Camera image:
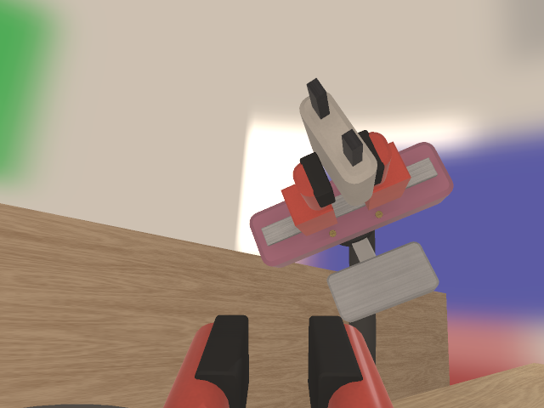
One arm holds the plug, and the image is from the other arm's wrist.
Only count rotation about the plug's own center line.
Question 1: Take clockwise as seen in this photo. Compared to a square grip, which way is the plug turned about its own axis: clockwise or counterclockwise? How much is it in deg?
9 deg counterclockwise
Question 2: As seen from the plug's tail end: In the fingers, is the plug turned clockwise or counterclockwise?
Clockwise
